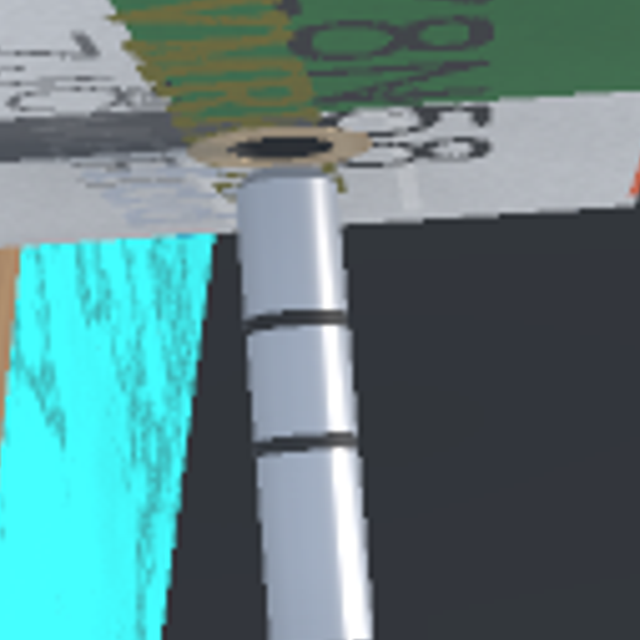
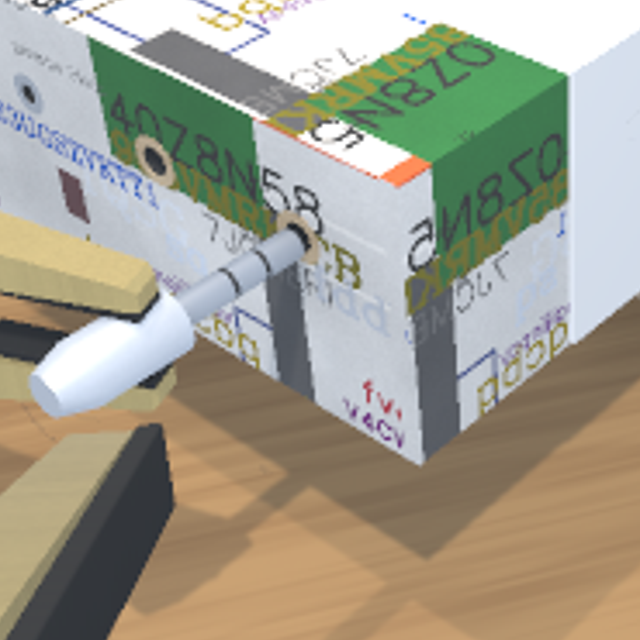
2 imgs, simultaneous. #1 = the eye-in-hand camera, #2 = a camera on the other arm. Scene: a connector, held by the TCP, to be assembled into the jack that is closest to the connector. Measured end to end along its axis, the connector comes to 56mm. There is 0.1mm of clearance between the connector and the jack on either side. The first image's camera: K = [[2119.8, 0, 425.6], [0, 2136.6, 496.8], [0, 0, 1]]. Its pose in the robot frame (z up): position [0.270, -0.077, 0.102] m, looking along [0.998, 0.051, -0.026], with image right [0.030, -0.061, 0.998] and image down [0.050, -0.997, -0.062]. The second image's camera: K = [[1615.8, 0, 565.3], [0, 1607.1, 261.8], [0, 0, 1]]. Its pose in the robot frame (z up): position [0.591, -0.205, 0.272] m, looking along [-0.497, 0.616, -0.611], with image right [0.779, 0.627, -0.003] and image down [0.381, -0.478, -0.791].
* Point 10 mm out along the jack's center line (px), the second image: (258, 262)
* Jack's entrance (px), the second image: (298, 237)
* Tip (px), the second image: (295, 241)
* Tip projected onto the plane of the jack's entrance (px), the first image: (283, 150)
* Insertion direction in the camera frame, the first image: [-0.06, -1.00, 0.05]
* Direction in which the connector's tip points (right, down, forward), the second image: [0.63, -0.46, 0.63]
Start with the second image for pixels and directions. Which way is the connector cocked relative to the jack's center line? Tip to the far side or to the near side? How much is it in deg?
1 deg to the far side
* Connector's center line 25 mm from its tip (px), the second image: (191, 305)
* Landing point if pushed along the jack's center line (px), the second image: (300, 238)
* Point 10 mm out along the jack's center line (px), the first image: (289, 309)
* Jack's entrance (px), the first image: (280, 148)
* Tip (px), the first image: (284, 172)
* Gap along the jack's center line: 0.0014 m
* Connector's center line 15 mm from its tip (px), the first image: (304, 414)
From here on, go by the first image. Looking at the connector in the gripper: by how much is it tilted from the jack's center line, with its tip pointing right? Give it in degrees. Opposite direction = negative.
-1
